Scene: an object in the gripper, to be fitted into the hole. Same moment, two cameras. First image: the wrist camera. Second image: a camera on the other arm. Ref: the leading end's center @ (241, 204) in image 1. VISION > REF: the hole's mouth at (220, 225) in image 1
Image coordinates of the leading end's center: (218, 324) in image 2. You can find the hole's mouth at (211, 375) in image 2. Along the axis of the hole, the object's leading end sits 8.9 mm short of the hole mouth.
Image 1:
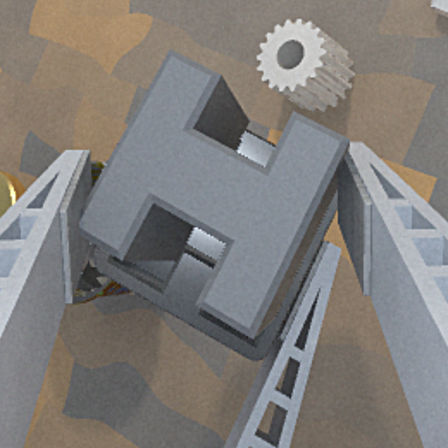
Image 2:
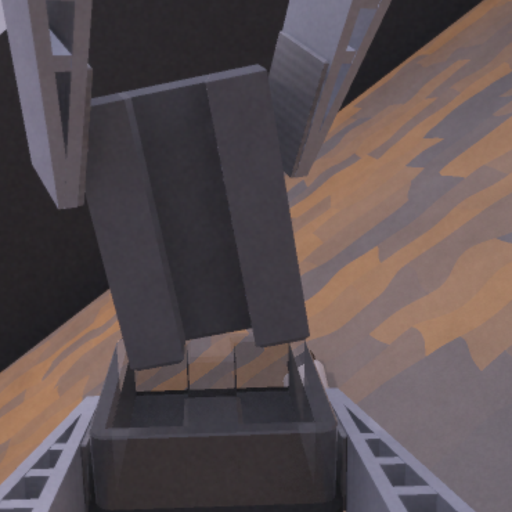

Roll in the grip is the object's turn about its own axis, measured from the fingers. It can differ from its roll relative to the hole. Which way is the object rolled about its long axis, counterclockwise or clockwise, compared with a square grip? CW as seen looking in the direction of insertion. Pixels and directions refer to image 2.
clockwise

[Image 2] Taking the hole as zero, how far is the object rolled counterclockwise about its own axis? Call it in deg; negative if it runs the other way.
+0.1

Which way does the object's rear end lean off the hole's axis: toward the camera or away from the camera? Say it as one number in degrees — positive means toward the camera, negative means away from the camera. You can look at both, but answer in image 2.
-0.2

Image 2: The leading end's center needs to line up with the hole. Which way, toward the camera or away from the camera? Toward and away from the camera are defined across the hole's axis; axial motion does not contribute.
toward

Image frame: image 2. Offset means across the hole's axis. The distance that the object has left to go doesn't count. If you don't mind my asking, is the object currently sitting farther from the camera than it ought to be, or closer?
farther

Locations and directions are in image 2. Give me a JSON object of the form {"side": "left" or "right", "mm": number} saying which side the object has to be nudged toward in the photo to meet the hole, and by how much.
{"side": "left", "mm": 1.8}

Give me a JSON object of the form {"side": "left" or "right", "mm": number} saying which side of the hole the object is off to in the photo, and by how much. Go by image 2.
{"side": "right", "mm": 1.8}

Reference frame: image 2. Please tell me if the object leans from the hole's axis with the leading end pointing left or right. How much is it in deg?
right, 9.4°

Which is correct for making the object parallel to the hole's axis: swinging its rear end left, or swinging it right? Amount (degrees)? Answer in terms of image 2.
right, 9.4°
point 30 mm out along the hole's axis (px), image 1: (221, 232)
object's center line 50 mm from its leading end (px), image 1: (208, 184)
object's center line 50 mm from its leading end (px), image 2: (169, 87)
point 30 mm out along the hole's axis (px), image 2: (207, 237)
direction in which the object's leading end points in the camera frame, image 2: [0.19, 0.94, 0.30]
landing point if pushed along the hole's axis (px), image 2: (219, 361)
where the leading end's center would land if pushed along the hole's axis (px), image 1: (240, 204)

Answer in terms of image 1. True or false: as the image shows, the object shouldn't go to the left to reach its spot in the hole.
False
